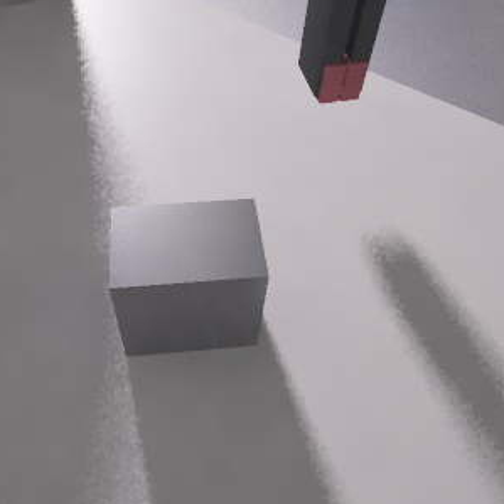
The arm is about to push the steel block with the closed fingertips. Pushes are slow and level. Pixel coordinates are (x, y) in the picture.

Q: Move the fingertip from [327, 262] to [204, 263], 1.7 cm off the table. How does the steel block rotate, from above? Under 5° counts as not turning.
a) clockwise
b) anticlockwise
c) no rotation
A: b
